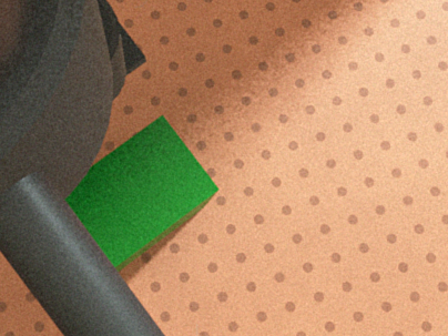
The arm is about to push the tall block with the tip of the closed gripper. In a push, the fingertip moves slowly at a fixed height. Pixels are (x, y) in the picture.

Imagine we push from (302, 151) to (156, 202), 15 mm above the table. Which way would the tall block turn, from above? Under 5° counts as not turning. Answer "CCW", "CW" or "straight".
straight
